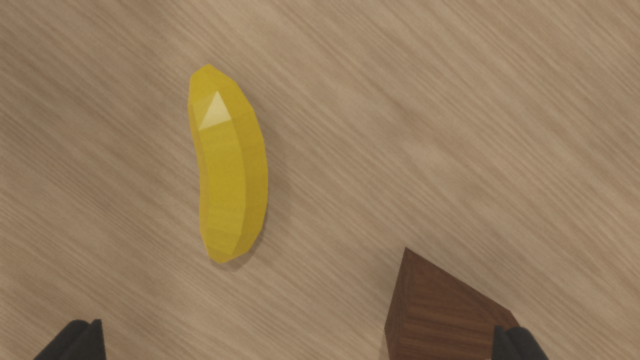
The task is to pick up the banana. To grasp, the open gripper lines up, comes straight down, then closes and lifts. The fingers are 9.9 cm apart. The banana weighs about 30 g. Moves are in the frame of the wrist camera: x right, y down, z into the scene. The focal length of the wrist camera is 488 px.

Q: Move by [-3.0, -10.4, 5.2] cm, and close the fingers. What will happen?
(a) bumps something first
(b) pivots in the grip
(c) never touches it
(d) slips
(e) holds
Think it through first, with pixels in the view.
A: Open fingertips: [88, 20] and [357, 19]
Their height above the table: 1.6 cm
Way in: clear.
Between the pads: nothing. They close 1.2 cm to the side of it.
Answer: c

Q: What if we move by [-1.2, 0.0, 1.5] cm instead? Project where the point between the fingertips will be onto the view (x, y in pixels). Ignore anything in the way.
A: [256, 339]

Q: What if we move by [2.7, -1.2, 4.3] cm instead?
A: [380, 278]
